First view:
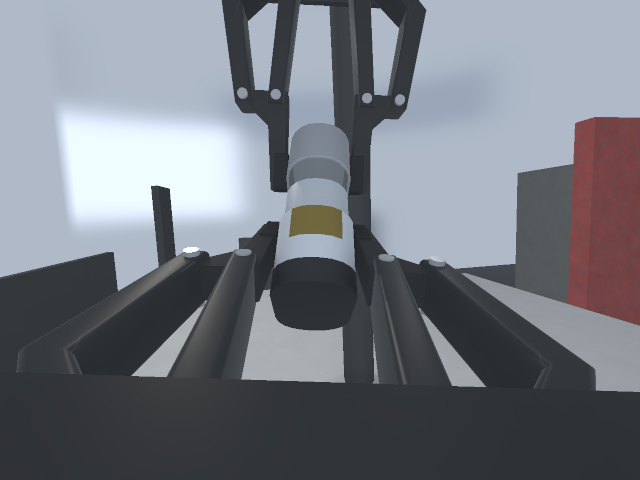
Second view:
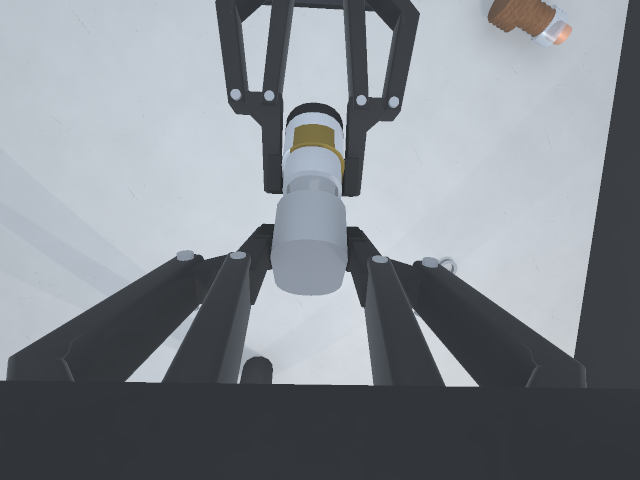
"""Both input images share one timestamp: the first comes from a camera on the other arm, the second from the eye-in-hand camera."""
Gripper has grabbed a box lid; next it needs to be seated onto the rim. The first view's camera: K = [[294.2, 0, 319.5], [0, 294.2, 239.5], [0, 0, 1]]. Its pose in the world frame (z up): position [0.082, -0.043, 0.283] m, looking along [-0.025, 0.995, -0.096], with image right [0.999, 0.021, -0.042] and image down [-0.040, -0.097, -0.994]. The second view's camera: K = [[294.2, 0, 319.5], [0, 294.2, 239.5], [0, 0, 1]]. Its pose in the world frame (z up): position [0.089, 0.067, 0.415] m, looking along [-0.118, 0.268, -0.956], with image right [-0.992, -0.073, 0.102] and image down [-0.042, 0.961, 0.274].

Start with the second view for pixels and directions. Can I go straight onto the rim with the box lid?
Yes. It's lined up and straight, so slide it straight on.
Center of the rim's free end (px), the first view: (316,214)
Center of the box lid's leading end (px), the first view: (317,195)
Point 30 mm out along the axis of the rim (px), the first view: (318,168)
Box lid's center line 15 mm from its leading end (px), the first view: (318,173)
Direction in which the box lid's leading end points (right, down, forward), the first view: [-0.03, 0.82, -0.57]
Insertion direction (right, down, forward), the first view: [-0.02, 0.82, -0.57]
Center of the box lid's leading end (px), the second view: (310,226)
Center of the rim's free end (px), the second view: (311,206)
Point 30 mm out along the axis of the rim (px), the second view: (309,263)
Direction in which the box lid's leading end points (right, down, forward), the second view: [0.02, -0.83, 0.56]
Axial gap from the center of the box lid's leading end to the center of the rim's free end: 11.4 mm
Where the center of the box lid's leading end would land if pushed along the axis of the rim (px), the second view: (311,206)
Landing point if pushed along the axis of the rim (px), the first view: (317,214)
